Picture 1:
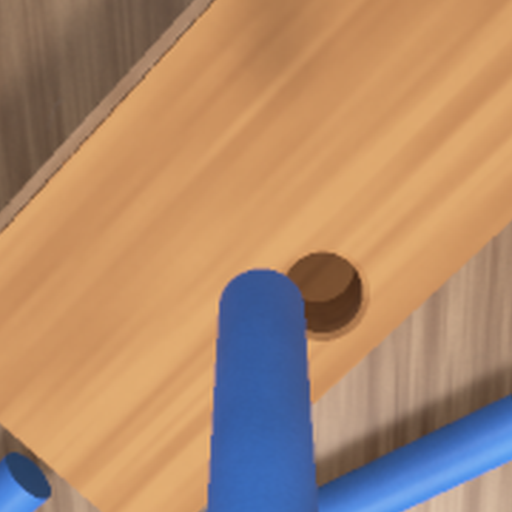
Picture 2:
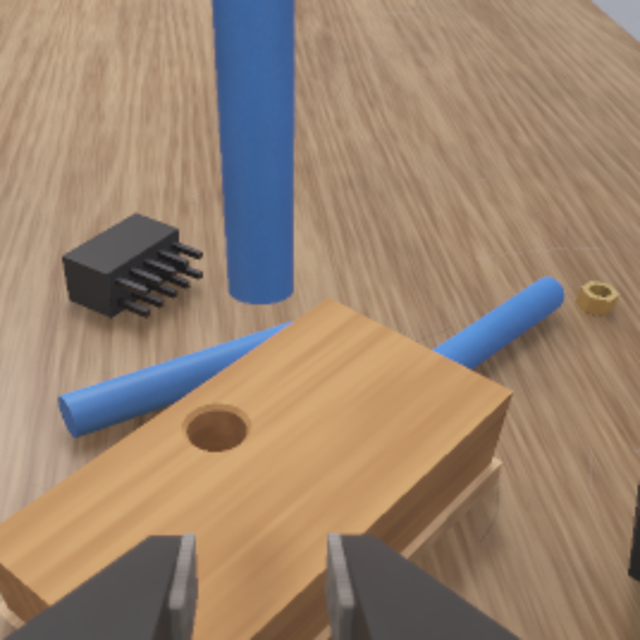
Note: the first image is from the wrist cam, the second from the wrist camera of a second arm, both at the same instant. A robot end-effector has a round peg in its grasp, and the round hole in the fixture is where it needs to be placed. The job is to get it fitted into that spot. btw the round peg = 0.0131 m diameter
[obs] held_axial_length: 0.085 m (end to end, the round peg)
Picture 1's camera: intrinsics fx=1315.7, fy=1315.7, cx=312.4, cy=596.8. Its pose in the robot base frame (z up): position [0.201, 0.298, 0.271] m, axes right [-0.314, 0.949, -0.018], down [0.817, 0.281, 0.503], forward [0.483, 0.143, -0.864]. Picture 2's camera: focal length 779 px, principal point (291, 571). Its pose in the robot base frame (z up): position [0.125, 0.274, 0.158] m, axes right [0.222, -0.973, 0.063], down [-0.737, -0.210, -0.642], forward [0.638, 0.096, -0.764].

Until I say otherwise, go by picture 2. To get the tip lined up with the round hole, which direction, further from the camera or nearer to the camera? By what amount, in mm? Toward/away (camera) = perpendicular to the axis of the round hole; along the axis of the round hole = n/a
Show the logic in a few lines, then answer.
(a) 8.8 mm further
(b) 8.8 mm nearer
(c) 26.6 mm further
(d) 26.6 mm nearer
Picture 2: tip at (261, 289), round hole at (216, 427)
Picture 1: tip at (261, 309), round hole at (322, 294)
Let g be the gap along the axis, d the offset away from picture 2's camera, and s the offset to the right in picture 2
s ≈ 11.4 mm
In picture 2 it looks 26.3 mm out along the axis: 0.74 g + 0.68 d - 0.03 s = 26.3
In picture 1 it looks 0.6 mm out along the axis: 0.25 g + 0.95 d - 0.18 s = 0.6
Solving: g = 44.1 mm, d = -8.8 mm
=> a
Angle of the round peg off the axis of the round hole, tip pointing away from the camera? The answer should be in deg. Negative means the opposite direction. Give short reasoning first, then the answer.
If it were straight, the round peg would be seen about 57° from end-on
It's seen about 66° from end-on
Its tail end leans 66 - 57 = 9° further from the camera, so its tip points nearer to the camera
=> -9
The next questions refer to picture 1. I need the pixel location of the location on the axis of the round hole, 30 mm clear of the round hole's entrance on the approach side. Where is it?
(330, 340)
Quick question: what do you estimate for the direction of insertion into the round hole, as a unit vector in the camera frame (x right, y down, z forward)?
[-0.04, -0.46, 0.89]
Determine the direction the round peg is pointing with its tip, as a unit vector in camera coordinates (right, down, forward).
[-0.03, -0.59, 0.81]
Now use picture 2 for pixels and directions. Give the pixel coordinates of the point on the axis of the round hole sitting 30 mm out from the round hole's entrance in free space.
(208, 325)
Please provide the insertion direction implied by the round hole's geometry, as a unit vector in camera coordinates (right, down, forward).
[-0.01, 0.60, 0.80]
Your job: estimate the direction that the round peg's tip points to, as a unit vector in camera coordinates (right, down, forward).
[0.00, 0.72, 0.70]
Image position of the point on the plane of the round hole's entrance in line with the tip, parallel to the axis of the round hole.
(264, 450)
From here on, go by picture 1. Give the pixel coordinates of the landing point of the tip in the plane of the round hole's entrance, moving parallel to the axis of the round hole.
(261, 245)
